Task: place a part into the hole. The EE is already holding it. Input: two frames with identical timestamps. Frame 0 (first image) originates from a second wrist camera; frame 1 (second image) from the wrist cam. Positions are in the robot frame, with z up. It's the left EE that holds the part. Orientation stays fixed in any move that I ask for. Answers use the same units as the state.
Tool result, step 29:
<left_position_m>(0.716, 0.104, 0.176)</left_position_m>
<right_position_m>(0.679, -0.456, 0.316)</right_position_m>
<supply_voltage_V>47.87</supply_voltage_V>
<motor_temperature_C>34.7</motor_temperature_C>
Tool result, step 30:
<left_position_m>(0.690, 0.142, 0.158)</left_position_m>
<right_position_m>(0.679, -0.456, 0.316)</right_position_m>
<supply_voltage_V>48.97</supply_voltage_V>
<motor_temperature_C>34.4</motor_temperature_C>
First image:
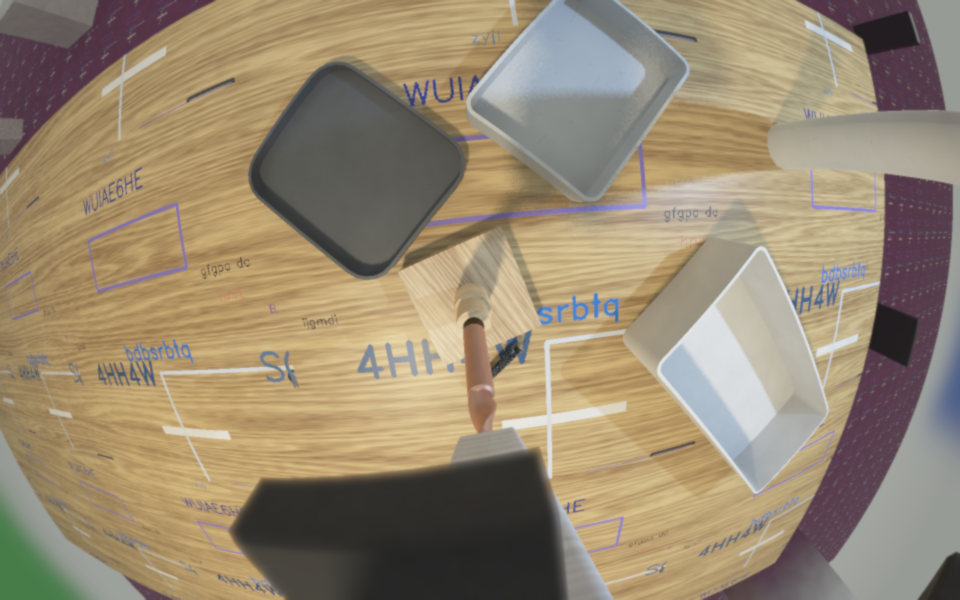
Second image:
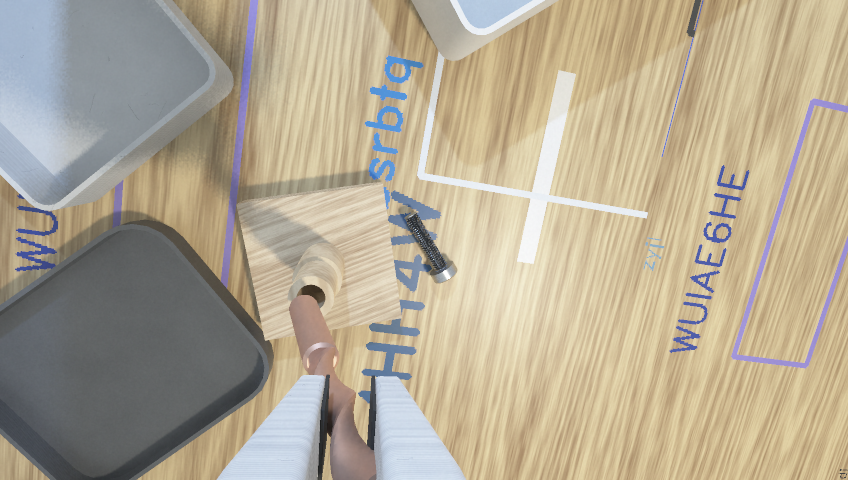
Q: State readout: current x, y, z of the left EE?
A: (0.690, 0.142, 0.158)
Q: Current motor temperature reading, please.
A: 34.4 C
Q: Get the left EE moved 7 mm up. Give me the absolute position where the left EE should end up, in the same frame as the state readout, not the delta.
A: (0.690, 0.142, 0.165)
